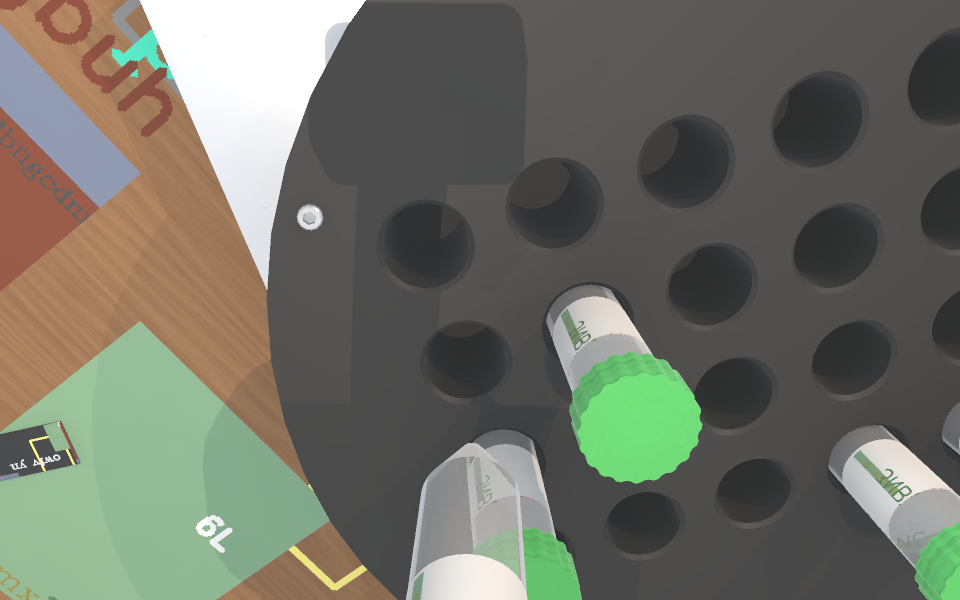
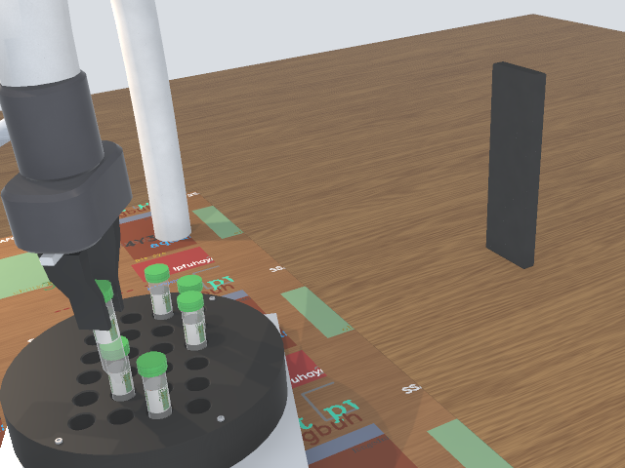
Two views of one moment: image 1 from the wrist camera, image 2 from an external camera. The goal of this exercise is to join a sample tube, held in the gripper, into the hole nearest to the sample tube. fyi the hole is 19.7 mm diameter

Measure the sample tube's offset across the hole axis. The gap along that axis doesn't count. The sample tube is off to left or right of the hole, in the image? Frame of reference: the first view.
Left
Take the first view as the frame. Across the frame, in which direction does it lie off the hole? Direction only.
left
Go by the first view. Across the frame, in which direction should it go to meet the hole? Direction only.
right
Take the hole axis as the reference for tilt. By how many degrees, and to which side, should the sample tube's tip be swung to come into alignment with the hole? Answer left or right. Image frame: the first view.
4 degrees, left
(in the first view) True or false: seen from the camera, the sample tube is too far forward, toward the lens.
False
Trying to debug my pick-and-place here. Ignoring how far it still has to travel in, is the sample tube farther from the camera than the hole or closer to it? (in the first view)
Farther
